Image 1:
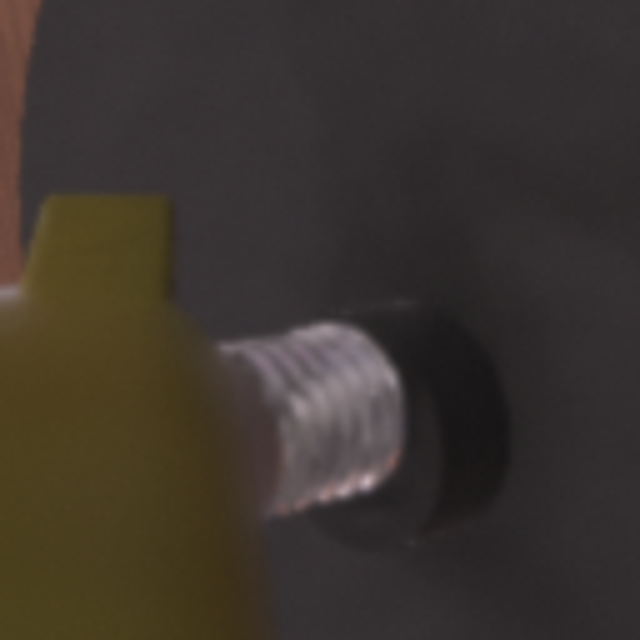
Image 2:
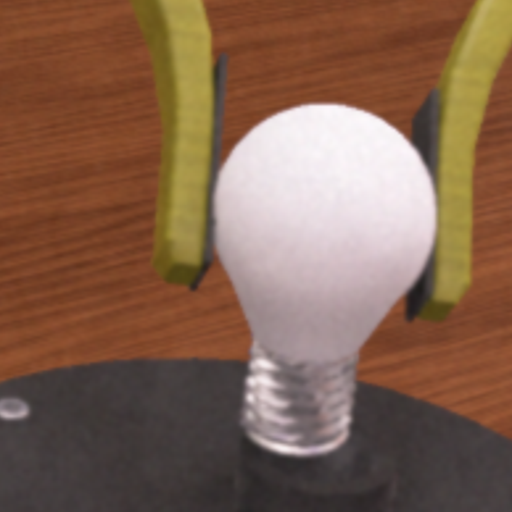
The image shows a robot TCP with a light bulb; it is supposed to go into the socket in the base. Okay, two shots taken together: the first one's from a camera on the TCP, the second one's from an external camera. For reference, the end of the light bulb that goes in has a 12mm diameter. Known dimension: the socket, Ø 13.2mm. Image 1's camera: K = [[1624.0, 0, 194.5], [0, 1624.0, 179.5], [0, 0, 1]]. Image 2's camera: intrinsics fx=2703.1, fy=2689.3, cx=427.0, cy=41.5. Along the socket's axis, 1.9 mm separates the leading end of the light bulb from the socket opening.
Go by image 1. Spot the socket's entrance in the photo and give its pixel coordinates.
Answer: (351, 433)

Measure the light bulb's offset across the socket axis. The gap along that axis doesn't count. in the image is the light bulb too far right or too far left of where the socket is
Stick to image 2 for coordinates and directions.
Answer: too far left

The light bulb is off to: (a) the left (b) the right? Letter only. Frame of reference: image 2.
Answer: a

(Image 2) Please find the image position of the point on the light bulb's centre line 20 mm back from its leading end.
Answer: (316, 268)

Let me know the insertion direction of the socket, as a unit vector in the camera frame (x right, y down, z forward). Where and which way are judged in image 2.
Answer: [-0.14, 0.92, 0.37]

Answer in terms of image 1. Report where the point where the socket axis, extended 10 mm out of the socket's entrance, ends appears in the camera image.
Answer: (247, 459)

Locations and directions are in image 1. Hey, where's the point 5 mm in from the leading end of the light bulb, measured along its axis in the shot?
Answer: (297, 417)

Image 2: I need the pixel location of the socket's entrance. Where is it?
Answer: (319, 451)

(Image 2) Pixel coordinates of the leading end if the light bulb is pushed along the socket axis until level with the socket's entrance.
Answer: (291, 444)

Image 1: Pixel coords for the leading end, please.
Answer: (349, 405)

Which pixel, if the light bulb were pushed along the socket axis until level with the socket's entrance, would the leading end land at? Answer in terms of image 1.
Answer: (368, 400)

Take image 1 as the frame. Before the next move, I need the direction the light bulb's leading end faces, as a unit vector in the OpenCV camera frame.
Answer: [0.78, -0.09, 0.62]

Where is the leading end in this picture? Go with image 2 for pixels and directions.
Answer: (293, 429)

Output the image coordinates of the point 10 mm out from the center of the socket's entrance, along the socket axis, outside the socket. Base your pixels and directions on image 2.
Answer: (331, 371)

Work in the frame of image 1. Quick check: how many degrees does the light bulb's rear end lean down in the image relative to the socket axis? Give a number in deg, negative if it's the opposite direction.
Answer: 0
